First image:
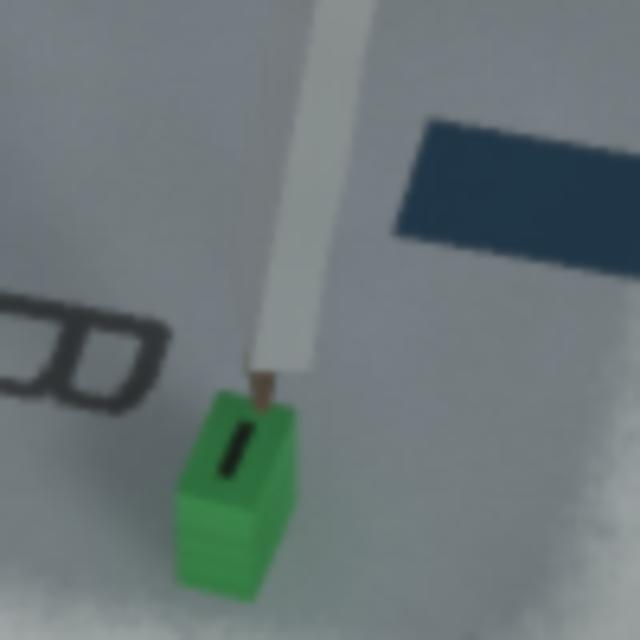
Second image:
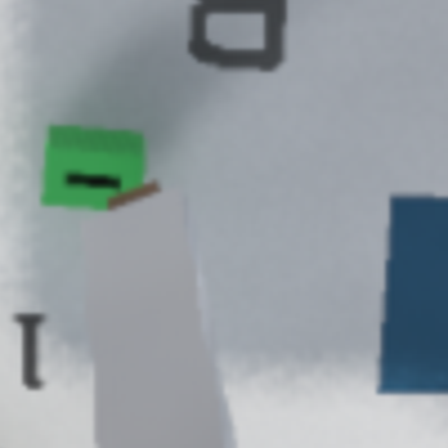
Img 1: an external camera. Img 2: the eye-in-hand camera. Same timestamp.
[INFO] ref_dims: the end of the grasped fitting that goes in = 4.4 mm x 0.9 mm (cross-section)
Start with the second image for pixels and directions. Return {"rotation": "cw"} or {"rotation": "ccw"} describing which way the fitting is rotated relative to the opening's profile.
{"rotation": "ccw"}
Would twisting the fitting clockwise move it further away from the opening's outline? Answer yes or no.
No
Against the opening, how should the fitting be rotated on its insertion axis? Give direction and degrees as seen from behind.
Clockwise 27°
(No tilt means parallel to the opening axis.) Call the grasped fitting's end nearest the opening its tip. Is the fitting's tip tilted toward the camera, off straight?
Yes.
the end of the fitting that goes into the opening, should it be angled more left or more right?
right
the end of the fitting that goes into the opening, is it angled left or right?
left
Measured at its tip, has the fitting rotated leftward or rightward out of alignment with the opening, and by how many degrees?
Leftward, 2°
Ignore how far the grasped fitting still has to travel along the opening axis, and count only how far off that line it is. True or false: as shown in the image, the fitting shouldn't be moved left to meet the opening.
False
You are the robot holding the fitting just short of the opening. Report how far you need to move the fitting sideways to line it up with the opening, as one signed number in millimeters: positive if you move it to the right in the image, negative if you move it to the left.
-3.3 mm
